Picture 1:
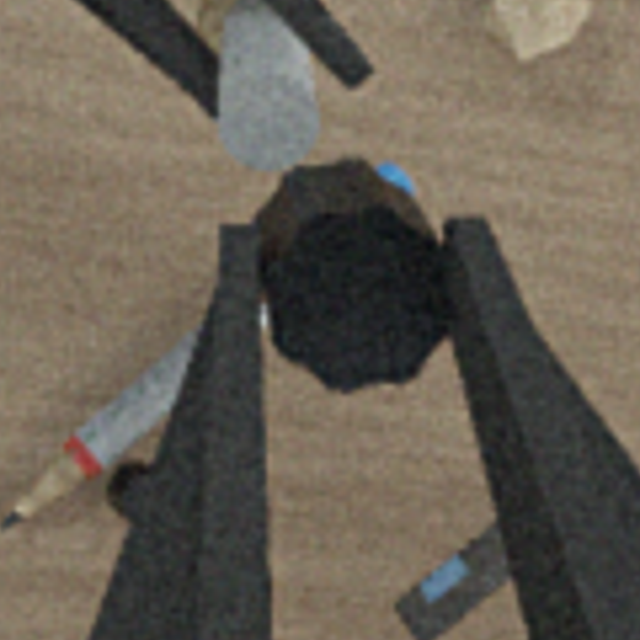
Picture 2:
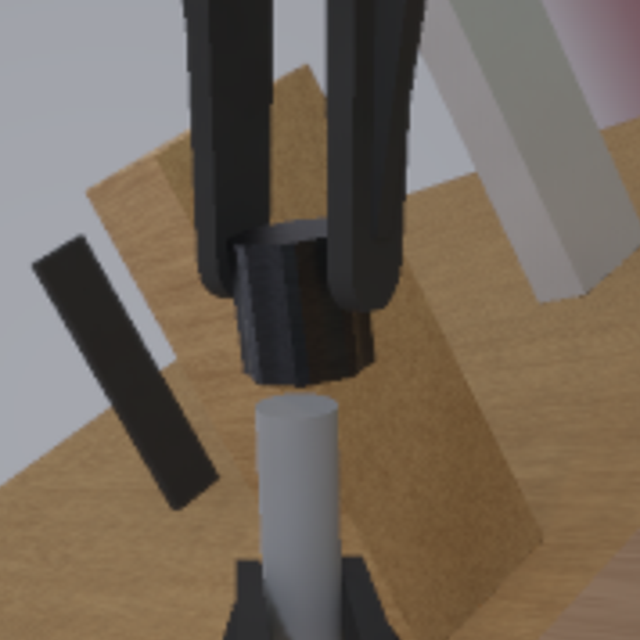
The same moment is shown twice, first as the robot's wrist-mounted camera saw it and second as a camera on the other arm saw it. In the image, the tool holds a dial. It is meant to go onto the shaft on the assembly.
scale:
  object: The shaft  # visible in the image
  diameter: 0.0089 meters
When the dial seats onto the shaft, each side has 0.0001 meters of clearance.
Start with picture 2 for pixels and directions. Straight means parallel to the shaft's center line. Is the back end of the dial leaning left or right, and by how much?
Left, 5°
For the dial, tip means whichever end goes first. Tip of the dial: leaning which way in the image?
Right
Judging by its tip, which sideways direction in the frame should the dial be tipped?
Left
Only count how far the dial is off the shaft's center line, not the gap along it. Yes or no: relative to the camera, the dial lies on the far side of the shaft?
Yes
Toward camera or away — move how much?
12.0 mm toward the camera.
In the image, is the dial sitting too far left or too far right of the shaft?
Right
